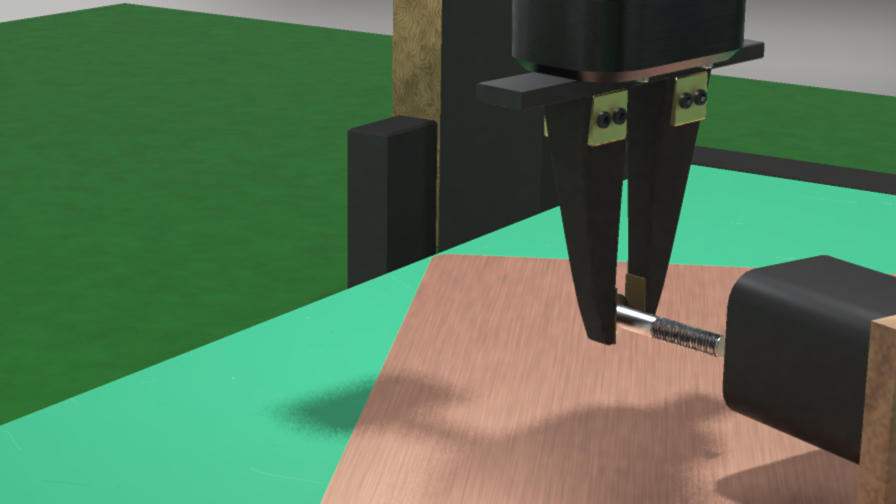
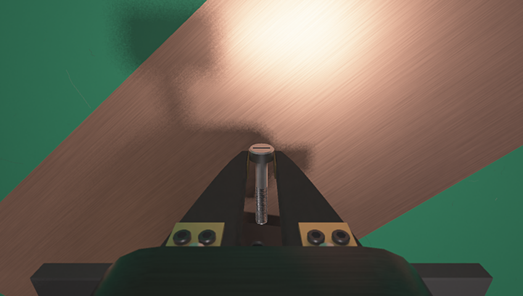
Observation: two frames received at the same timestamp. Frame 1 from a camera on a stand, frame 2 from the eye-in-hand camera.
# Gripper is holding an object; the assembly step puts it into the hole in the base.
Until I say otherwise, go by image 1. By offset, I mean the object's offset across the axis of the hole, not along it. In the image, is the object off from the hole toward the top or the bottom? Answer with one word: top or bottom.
bottom
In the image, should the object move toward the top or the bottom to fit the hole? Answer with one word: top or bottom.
top
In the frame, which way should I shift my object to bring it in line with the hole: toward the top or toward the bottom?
top
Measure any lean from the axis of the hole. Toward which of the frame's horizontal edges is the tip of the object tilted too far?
Toward the top edge
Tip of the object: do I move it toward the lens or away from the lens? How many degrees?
Toward the lens, 9°
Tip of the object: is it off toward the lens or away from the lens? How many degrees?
Away from the lens, 9°
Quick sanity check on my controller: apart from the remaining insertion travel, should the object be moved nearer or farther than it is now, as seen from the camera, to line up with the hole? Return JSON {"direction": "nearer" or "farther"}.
{"direction": "nearer"}
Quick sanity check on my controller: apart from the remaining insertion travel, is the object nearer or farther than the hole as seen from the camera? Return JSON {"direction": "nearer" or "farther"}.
{"direction": "farther"}
